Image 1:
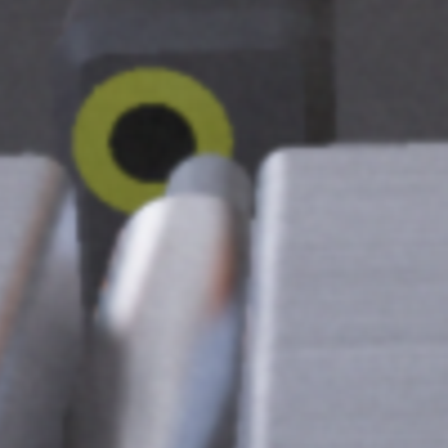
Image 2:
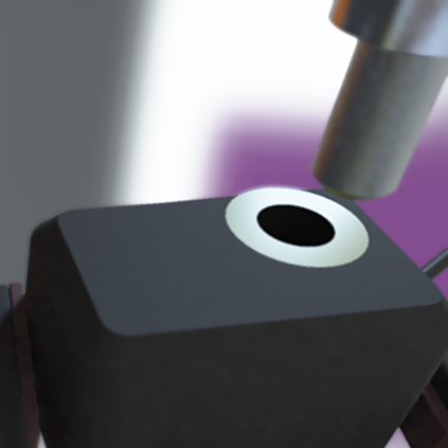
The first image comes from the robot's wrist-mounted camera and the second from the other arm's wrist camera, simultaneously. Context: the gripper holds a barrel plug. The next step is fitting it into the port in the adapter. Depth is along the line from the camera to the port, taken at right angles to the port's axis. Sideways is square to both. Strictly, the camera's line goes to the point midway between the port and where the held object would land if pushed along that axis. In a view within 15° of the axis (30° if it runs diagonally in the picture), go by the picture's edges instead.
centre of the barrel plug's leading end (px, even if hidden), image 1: (211, 188)
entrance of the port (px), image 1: (152, 143)
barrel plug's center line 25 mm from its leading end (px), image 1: (167, 401)
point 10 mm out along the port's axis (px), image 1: (138, 209)
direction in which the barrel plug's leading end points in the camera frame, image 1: [0.03, -0.24, 0.97]
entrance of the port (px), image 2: (295, 225)
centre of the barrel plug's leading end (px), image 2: (349, 186)
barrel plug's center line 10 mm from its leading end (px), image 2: (407, 42)
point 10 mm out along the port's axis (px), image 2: (340, 109)
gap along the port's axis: 6 mm
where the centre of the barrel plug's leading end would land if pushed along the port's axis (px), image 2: (317, 259)
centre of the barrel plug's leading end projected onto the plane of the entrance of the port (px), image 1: (217, 147)
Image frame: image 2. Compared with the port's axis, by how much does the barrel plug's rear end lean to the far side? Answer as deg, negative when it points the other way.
1
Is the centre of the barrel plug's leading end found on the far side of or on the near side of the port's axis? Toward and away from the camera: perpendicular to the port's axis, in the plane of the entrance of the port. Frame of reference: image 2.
near side
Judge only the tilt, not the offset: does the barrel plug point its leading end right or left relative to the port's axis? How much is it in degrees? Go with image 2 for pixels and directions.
right, 1 degree
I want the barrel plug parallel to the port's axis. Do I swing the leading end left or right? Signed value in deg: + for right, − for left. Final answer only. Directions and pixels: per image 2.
-1
